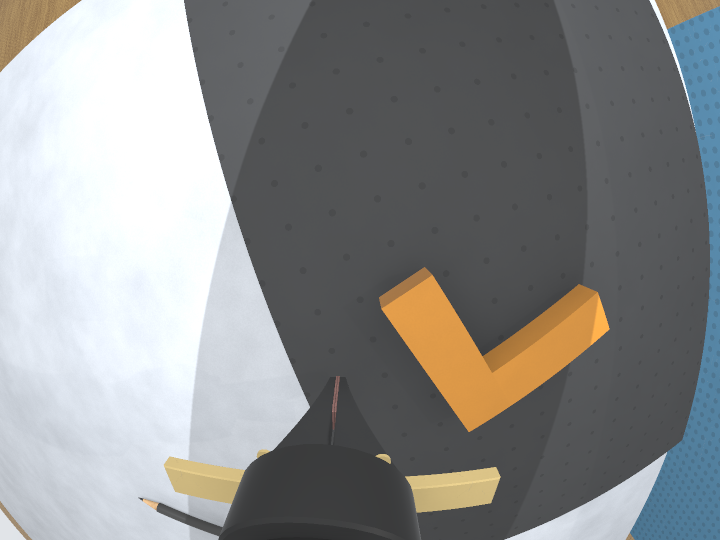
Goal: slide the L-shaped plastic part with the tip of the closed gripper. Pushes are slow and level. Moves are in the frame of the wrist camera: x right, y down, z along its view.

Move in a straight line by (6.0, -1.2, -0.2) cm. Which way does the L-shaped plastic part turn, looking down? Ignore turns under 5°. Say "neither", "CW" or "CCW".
neither
